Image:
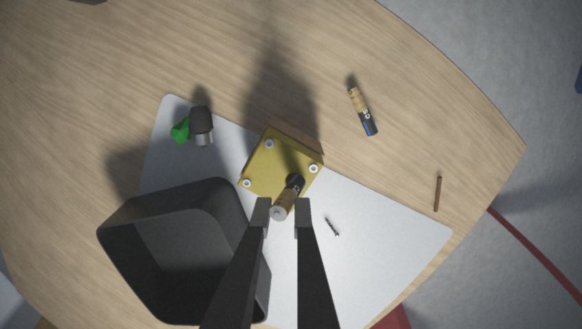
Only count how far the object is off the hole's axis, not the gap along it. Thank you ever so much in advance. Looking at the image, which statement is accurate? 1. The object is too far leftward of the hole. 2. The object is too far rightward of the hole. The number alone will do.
2
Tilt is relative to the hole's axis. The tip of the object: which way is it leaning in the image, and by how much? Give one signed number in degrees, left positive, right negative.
-15°
